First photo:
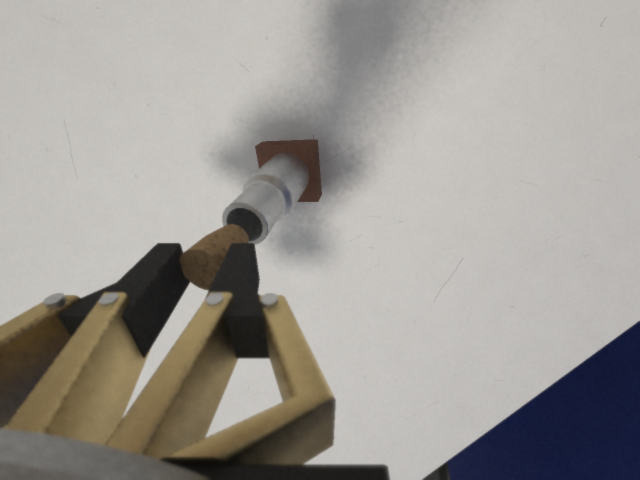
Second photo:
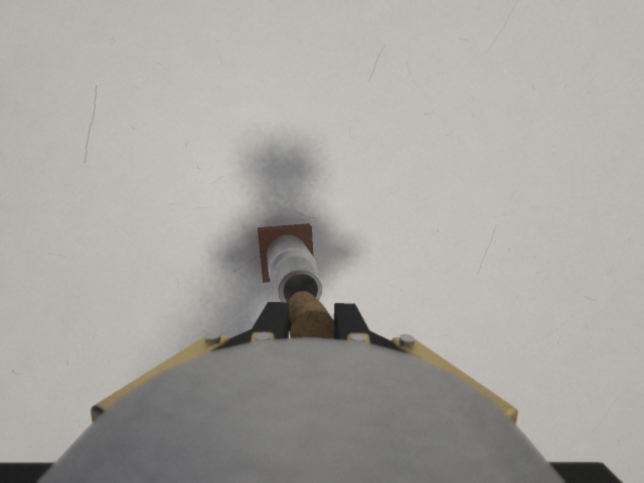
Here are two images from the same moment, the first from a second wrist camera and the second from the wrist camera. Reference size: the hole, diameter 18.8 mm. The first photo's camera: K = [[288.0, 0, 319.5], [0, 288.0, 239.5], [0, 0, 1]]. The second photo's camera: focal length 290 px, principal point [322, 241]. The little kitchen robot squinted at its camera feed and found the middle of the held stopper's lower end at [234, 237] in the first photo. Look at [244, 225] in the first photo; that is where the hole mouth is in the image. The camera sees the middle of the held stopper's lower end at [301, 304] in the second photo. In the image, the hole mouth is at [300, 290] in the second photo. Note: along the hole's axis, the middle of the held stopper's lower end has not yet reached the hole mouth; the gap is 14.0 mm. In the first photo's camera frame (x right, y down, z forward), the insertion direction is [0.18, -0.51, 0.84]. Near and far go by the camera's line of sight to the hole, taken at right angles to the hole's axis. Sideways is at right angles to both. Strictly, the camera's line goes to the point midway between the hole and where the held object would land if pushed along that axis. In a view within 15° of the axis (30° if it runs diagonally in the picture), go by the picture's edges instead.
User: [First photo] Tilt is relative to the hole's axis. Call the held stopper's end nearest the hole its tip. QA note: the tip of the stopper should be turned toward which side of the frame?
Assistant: Left
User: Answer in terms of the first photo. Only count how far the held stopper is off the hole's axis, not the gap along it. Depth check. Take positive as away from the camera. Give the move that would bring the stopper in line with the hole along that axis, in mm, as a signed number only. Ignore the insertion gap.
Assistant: +2.0
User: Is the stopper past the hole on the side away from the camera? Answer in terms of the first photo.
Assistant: No
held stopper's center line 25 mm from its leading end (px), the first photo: [203, 269]
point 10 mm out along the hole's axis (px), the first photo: [235, 235]
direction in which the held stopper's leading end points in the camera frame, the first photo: [0.22, -0.49, 0.84]
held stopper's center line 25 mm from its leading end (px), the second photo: [312, 330]
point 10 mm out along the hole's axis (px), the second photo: [303, 298]
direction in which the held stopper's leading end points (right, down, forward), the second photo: [-0.25, -0.23, 0.94]
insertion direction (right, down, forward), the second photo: [-0.21, -0.21, 0.95]
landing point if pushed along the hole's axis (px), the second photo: [297, 293]
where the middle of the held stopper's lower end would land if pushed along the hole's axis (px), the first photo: [247, 223]
